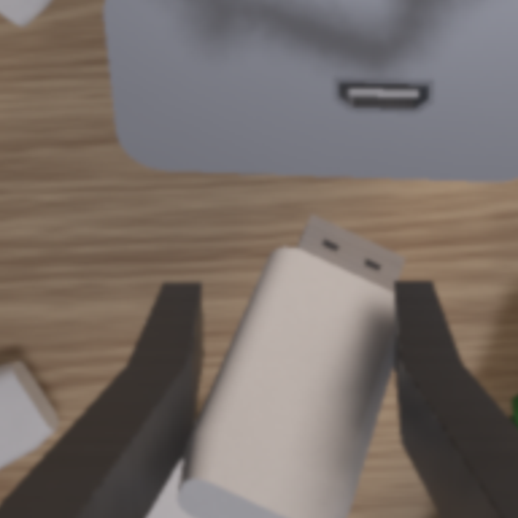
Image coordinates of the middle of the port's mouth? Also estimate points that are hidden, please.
(383, 96)

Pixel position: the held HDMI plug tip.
(353, 245)

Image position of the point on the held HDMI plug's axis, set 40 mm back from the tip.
(270, 469)

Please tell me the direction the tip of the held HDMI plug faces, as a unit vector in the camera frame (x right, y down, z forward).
[0.25, -0.52, 0.81]

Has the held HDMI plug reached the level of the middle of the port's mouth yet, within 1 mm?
No

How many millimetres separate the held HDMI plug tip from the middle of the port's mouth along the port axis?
41.8 mm

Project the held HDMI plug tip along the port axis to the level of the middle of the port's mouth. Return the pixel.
(367, 74)

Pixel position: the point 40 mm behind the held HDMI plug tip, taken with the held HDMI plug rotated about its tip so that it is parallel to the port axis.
(334, 476)

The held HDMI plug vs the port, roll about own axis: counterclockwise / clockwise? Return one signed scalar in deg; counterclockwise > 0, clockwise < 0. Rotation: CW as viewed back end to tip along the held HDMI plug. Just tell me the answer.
-21.1

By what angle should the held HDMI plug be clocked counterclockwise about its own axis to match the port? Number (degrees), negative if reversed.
+21.1

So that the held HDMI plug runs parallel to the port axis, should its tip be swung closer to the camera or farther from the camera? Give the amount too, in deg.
Farther, 0.8°

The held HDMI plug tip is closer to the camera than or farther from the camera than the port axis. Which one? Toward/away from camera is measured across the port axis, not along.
Closer

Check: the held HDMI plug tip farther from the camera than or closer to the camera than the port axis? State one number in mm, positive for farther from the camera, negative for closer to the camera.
-3.9
